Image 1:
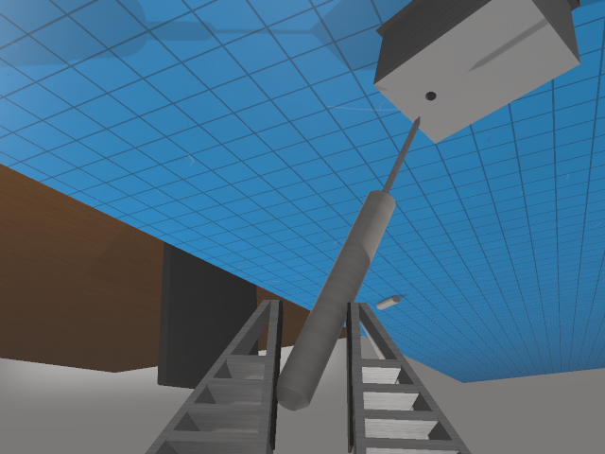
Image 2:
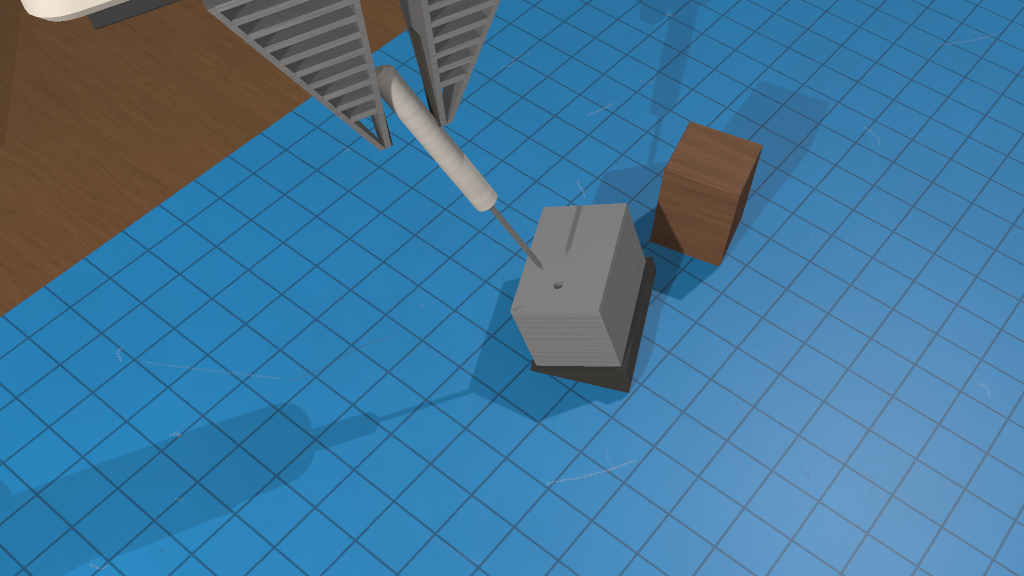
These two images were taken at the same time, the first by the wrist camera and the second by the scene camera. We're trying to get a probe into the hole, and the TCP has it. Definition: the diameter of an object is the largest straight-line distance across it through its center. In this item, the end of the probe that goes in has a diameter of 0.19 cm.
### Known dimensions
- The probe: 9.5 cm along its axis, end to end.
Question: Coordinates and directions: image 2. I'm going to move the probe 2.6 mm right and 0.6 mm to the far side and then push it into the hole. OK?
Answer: No. Tilt the probe's back end 12 degrees right, pivoting on its tip. Then make that move, and push it straight in.
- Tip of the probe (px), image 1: [419, 116]
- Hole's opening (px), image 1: [430, 96]
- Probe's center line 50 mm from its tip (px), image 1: [363, 238]
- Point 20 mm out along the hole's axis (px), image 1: [426, 140]
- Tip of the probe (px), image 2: [542, 269]
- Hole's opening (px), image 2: [558, 285]
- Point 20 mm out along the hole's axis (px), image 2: [540, 244]
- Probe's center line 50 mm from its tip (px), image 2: [463, 173]
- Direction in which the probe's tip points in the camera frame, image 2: [0.48, 0.55, 0.68]
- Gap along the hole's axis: 10.0 mm
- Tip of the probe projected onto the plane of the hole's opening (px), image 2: [551, 289]
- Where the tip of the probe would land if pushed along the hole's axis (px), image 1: [422, 95]
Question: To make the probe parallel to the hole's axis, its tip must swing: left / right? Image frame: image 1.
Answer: Left
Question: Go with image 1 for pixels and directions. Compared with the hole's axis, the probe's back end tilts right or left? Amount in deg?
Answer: Left, 12 degrees
